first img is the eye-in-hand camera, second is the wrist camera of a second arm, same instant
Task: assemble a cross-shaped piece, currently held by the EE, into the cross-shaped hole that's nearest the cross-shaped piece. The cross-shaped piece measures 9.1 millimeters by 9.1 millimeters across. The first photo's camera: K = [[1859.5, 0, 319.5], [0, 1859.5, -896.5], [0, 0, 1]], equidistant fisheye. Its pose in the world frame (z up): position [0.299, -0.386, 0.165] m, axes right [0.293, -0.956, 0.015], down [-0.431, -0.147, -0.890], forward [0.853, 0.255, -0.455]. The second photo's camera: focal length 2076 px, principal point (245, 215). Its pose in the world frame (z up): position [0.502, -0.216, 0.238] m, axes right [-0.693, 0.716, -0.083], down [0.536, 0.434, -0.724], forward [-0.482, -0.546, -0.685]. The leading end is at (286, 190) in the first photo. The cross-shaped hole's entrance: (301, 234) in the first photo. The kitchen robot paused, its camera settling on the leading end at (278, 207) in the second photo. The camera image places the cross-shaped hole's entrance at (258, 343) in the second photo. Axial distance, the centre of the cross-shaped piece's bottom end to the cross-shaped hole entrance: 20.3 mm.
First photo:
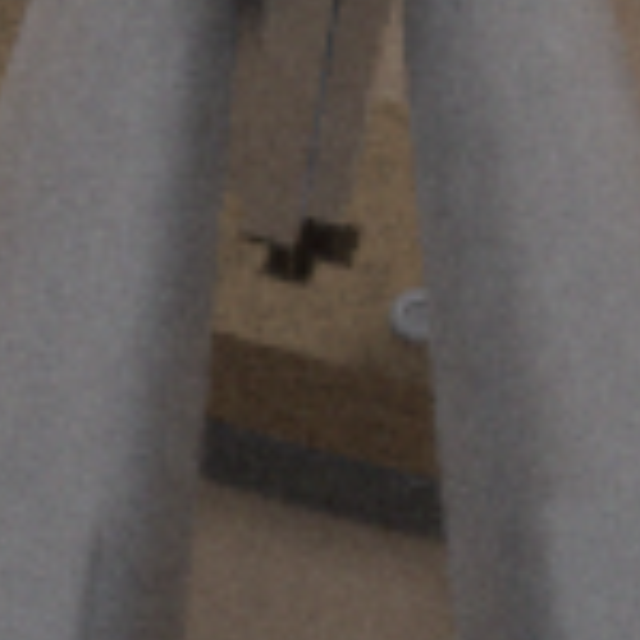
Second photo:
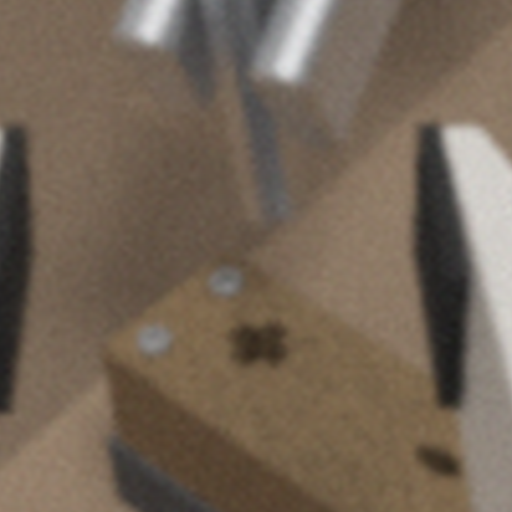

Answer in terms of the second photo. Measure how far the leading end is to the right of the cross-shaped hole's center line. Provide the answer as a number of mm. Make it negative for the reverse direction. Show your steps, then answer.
Leading end at (278, 207), cross-shaped hole at (258, 343)
Gap along the axis ≈ 20.3 mm
Pushed straight in, it lands at (288, 311)
Its miss has a component of 33.3 px right
Scale that way ≈ 7.12 px/mm
Offset = 33.3 / 7.12 = 4.7 mm
=> 4.7
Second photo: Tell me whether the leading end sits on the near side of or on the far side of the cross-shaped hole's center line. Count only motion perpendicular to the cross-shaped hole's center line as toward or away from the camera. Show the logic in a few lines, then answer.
The second photo: leading end at (278, 207), cross-shaped hole at (258, 343)
The first photo: leading end at (286, 190), cross-shaped hole at (301, 234)
Let g be the gap along the axis, d the offset away from the second photo's camera, and s the offset to the right in the second photo
s ≈ 4.7 mm
In the second photo it looks 18.0 mm out along the axis: 0.68 g + 0.73 d - 0.01 s = 18.0
In the first photo it looks 3.2 mm out along the axis: 0.47 g - 0.75 d - 0.46 s = 3.2
Solving: g = 20.5 mm, d = 5.7 mm
=> far side
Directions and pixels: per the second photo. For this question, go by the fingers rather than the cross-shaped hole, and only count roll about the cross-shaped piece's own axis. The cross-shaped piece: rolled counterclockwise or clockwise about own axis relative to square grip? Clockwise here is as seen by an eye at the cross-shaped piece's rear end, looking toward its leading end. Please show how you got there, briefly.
Across its leading end, its midline runs from (257, 224) to (298, 190)
Square in the fingers, that would run from (264, 227) to (291, 187)
So it's rolled about 16° clockwise
=> clockwise
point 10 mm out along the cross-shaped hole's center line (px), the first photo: (302, 175)
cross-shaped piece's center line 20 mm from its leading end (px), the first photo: (308, 36)
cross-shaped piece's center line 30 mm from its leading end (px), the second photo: (246, 30)
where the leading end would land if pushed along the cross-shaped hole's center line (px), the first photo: (285, 310)
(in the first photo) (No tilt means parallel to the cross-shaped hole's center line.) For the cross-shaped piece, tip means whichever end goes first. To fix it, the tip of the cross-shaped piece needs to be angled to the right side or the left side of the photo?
It needs to be angled to the right side.
